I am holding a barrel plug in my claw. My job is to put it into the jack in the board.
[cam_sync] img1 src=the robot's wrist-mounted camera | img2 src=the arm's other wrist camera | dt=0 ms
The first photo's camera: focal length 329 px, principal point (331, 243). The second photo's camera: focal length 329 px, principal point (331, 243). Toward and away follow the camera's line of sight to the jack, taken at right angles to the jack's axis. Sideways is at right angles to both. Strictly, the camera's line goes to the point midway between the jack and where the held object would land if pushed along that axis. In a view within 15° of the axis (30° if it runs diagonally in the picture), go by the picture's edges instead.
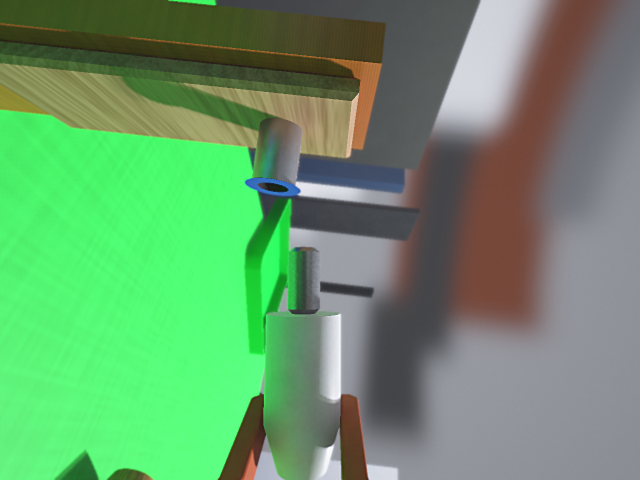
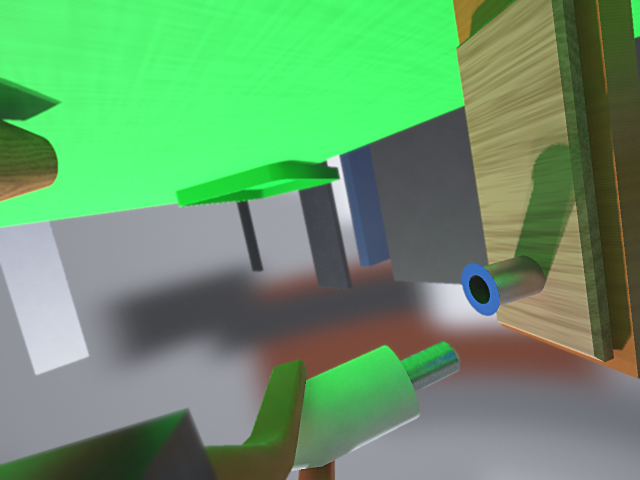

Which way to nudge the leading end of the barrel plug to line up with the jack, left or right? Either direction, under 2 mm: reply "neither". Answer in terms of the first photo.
left
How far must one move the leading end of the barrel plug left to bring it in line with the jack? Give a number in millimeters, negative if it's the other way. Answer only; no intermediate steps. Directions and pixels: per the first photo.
7.0
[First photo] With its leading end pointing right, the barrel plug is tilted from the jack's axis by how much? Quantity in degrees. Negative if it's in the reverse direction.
-7
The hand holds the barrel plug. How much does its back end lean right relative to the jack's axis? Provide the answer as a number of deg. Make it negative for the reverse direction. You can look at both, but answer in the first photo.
7
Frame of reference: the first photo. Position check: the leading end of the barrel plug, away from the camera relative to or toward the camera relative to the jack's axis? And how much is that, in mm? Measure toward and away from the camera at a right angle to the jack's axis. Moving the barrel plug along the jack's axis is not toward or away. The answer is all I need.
toward, 6.8 mm
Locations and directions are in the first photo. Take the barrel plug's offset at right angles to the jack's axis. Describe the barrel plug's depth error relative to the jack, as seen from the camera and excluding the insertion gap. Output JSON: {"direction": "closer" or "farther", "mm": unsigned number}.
{"direction": "closer", "mm": 6.8}
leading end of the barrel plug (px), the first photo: (304, 248)
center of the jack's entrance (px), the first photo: (273, 187)
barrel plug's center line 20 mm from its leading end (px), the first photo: (302, 369)
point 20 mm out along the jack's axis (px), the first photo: (258, 291)
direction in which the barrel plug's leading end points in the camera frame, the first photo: [0.00, -0.99, 0.12]
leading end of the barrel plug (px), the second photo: (453, 354)
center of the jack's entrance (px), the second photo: (479, 289)
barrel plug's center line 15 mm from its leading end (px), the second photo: (378, 390)
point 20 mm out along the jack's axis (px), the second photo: (389, 316)
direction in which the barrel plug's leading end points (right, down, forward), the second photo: [0.92, -0.33, 0.22]
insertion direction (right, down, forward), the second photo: [0.95, -0.22, 0.24]
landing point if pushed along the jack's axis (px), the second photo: (506, 336)
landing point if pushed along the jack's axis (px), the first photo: (312, 182)
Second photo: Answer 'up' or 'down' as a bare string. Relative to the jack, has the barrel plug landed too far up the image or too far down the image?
down
